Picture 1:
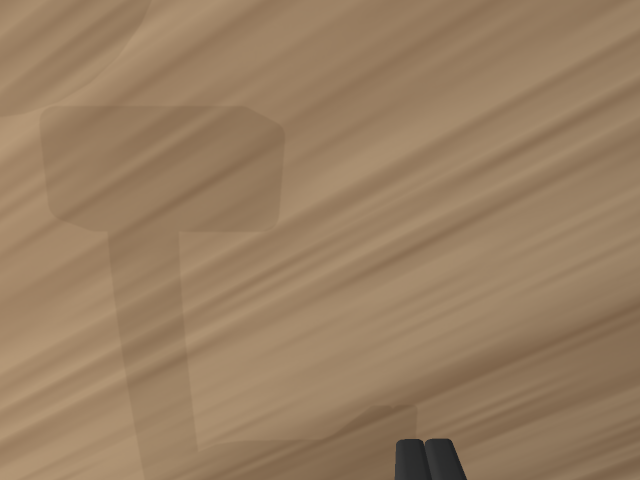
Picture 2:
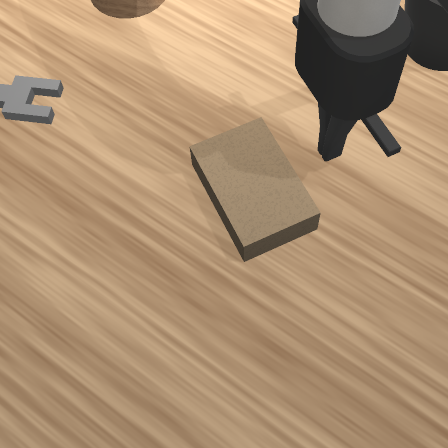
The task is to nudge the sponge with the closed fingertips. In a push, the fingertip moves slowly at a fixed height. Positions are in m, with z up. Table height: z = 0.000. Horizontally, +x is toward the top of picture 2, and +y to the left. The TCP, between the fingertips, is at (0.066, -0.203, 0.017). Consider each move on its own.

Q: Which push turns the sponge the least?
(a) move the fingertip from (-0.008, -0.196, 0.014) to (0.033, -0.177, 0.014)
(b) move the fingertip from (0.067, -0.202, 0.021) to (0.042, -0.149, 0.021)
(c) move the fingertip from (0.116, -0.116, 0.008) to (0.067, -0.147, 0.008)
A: (b)

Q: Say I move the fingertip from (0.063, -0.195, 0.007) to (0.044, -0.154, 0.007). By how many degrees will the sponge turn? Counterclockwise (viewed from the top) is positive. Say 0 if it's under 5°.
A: 0

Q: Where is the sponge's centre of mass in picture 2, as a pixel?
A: (252, 187)
